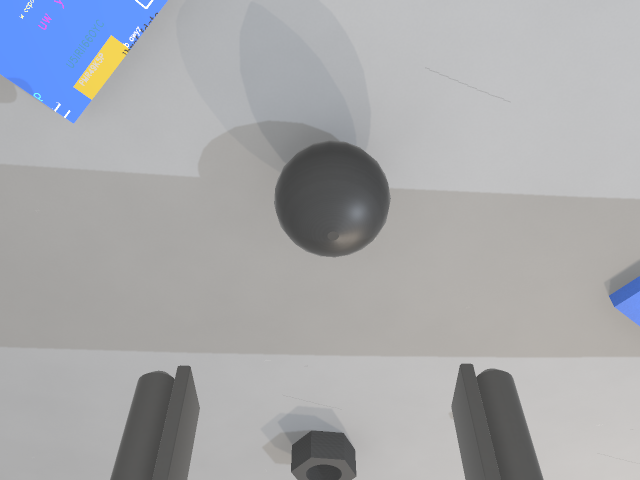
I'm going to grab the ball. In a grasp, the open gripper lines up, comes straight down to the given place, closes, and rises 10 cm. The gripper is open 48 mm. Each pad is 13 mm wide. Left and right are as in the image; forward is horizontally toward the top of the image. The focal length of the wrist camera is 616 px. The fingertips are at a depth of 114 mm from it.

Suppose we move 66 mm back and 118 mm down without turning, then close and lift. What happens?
The fingers miss it, and close on air.

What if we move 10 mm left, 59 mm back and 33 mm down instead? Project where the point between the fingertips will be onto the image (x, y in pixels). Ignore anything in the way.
(289, 419)

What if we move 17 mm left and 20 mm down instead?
(243, 306)

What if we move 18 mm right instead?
(421, 385)

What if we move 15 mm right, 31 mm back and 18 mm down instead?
(388, 405)

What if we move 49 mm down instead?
(323, 222)

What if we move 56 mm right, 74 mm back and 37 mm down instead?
(505, 437)

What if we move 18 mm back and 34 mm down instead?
(323, 320)

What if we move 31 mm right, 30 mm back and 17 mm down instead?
(455, 403)
